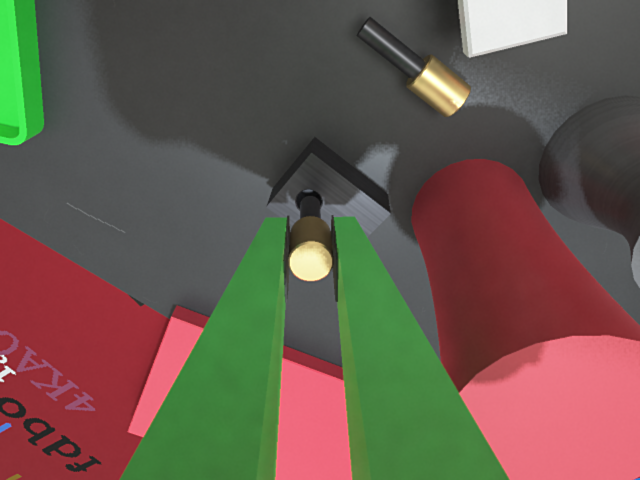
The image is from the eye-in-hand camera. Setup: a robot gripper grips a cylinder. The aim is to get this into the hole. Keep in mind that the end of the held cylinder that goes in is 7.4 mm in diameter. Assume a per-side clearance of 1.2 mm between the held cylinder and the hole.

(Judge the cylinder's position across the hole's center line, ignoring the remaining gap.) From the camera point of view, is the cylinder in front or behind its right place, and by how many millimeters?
In front, 1 mm
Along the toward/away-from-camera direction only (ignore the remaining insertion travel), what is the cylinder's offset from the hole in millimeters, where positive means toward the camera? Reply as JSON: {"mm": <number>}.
{"mm": 1}
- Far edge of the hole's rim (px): [307, 213]
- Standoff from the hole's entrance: 4 mm
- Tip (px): [310, 205]
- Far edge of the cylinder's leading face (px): [308, 214]
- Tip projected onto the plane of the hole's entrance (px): [311, 200]
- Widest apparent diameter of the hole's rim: 26 px
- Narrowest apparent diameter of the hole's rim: 23 px
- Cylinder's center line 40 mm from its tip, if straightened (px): [300, 264]
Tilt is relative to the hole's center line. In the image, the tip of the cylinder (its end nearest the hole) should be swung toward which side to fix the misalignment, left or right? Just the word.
right
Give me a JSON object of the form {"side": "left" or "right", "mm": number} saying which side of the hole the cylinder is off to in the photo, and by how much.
{"side": "right", "mm": 1}
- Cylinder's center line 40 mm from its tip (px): [310, 258]
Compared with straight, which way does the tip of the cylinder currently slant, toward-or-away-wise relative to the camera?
Away from the camera
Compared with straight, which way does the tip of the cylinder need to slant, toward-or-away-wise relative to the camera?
Toward the camera
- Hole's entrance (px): [308, 201]
